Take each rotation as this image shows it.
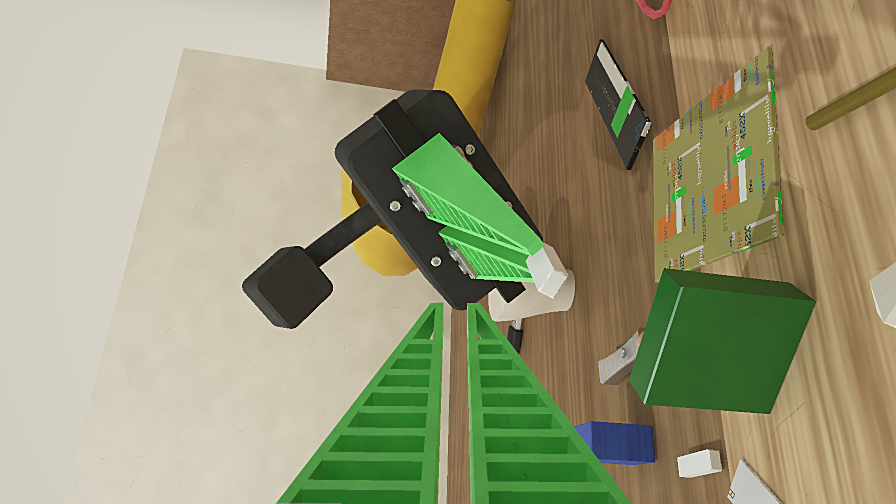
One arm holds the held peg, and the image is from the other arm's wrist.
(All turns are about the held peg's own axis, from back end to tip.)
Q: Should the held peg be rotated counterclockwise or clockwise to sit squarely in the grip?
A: Clockwise
